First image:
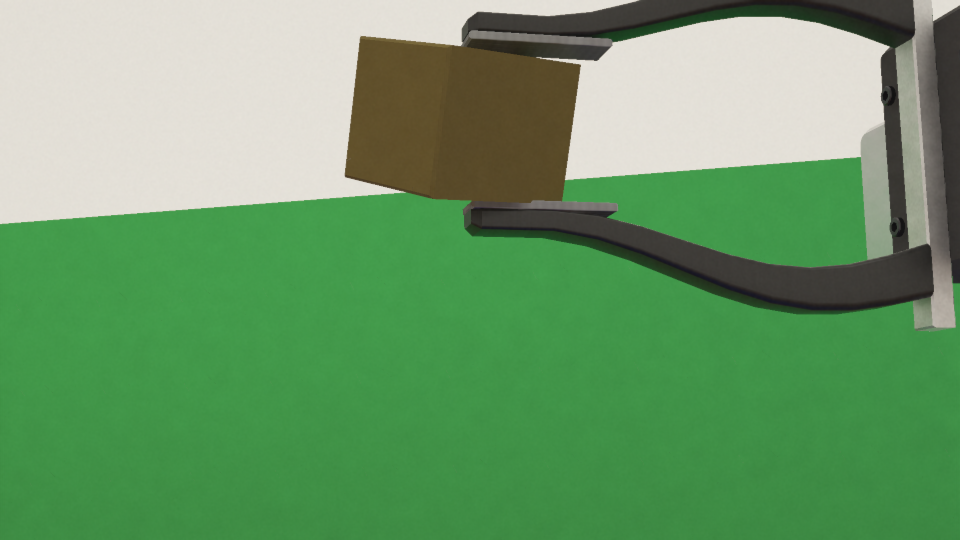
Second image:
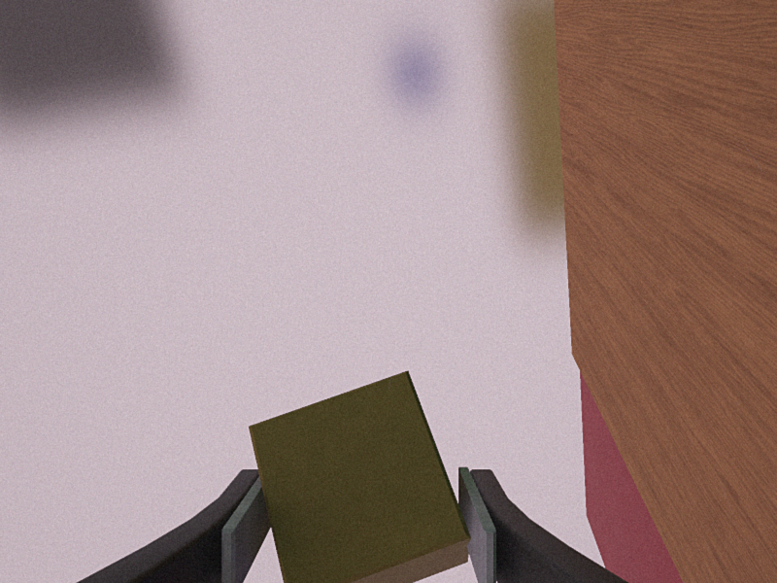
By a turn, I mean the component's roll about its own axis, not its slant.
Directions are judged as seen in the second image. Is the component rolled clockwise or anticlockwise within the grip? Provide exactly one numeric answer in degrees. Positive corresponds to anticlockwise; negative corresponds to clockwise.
+18.4
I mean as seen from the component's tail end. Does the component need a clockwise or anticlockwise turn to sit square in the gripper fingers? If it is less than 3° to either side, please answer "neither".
Clockwise
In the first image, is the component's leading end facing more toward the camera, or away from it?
Toward
